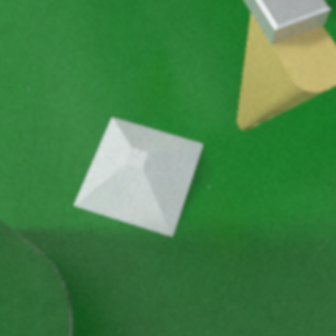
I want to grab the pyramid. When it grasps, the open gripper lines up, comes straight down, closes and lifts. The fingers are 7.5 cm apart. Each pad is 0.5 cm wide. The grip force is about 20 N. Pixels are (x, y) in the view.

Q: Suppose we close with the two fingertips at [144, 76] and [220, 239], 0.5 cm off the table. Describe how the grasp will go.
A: It slips out of the fingers as they lift.
